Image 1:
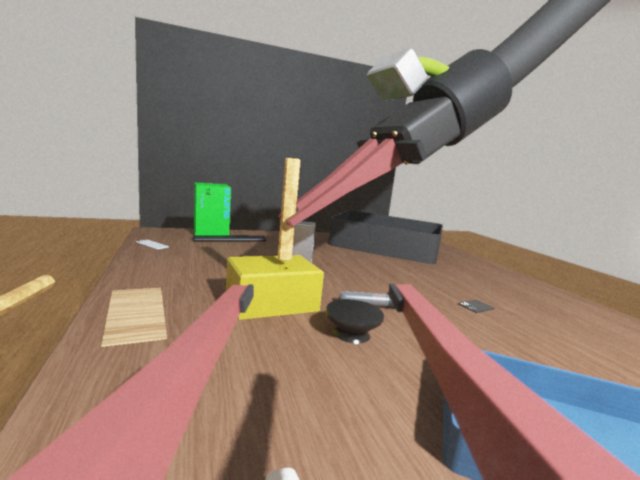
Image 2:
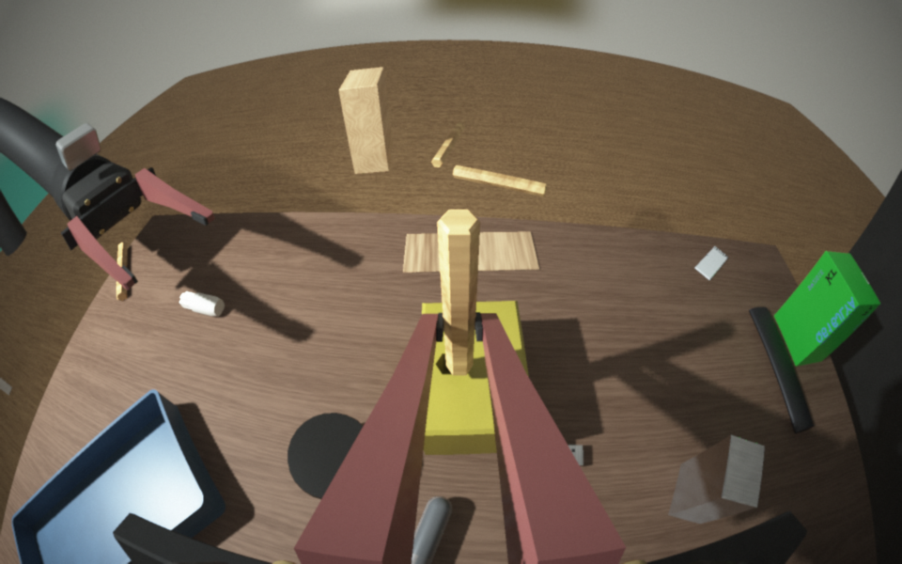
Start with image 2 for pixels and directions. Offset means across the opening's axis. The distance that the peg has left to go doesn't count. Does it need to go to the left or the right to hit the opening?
left

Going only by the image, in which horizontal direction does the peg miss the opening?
Rightward

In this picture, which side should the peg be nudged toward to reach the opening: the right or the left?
It should be nudged toward the left.

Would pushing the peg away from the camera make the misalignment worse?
No

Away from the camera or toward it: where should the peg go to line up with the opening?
Away from it

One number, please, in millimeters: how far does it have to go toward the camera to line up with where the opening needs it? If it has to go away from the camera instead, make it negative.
-5 mm
